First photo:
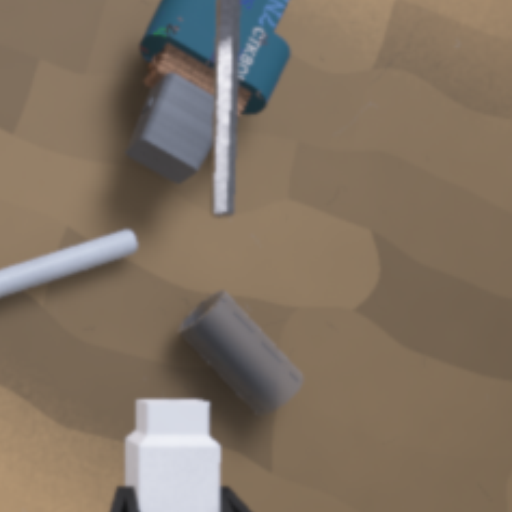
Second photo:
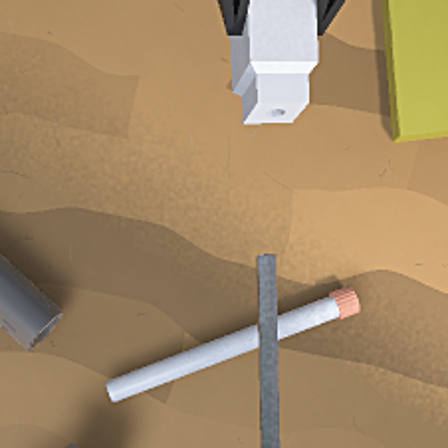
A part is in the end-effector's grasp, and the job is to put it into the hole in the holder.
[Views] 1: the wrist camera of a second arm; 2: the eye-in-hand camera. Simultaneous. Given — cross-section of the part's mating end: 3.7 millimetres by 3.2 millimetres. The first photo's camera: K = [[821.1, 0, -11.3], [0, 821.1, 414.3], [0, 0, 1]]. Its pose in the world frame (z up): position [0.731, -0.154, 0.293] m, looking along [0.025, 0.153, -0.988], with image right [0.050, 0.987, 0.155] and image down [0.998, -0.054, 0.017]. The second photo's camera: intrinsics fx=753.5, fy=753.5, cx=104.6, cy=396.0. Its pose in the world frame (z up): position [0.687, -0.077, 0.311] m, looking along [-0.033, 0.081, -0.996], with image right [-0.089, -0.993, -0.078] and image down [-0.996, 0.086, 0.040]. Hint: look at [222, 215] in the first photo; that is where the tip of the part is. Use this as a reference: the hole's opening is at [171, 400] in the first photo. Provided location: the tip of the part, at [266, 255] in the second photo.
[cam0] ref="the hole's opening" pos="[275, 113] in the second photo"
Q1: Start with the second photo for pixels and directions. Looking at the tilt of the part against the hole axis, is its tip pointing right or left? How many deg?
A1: right, 1°

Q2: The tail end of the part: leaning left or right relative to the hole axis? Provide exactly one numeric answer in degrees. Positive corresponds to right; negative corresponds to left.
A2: -1

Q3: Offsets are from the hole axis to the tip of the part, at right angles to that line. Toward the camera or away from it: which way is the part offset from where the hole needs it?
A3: Toward

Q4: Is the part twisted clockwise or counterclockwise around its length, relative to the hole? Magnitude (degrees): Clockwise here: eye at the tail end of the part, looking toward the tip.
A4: Unclear from this view: somewhere between 3° clockwise and 42° counterclockwise. I'd look again from closer, or from another side.
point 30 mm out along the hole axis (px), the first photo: [173, 219]
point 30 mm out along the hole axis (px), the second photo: [282, 267]
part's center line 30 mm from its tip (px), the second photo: [269, 420]
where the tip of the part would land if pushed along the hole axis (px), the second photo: [259, 95]
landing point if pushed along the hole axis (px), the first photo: [218, 403]
